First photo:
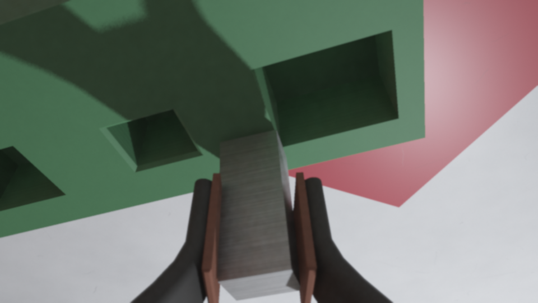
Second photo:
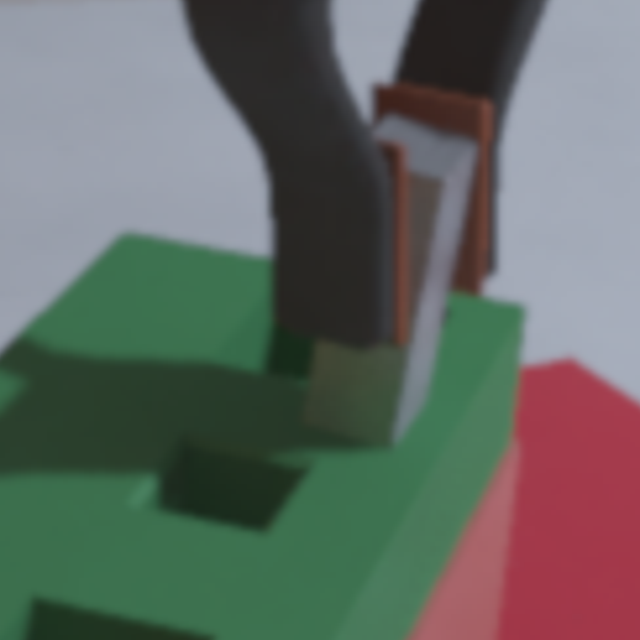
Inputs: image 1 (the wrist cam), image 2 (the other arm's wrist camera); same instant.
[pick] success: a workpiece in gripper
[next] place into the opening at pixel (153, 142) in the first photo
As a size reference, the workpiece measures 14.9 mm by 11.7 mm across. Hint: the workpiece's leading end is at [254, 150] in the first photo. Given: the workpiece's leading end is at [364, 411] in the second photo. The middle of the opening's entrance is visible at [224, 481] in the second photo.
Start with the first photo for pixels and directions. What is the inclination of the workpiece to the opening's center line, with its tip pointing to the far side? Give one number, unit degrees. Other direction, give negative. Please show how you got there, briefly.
If it were straight, the workpiece would be seen about 45° from end-on
It's seen about 50° from end-on
Its tail end leans 50 - 45 = 5° to the far side, so its tip points to the near side
=> -5
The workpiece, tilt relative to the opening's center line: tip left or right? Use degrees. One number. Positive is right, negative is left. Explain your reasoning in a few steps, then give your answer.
Tip at [254, 150]
30 mm back along its center line: [260, 256]
If it were straight, that would be at [257, 250]
The difference has a component of 4.5 px right
At about 4.63 px/mm, that's 4.5 / 4.63 = 1.0 mm
Its tail end leans asin(1.0 / 30) = 2° that way, so its tip points left
=> -2
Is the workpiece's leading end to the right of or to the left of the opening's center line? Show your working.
Tip at [254, 150], opening at [153, 142]
Gap along the axis ≈ 0.7 mm
Pushed straight in, it lands at [254, 148]
Its miss has a component of 101.1 px right
Scale that way ≈ 3.87 px/mm
Offset = 101.1 / 3.87 = 26.1 mm
=> right
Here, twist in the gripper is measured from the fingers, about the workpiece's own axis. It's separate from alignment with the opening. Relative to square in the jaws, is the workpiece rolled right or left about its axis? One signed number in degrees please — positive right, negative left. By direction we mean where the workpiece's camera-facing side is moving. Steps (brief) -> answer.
Across its tip, its midline runs from [227, 155] to [281, 144]
Square in the fingers, that would run from [226, 151] to [282, 148]
So it's rolled about 15° left
=> -15
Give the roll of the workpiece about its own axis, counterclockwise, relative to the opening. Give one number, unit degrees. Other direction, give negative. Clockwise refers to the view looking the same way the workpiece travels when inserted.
-2
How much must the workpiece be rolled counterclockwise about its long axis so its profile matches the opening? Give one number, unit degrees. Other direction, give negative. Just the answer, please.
2
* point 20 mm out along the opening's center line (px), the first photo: [138, 204]
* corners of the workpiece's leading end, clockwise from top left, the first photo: [220, 142], [276, 129], [286, 157], [234, 168]
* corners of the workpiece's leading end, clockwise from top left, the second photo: [339, 375], [425, 401], [391, 449], [302, 422]
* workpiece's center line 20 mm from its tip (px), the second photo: [392, 270]
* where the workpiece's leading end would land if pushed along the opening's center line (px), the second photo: [364, 416]
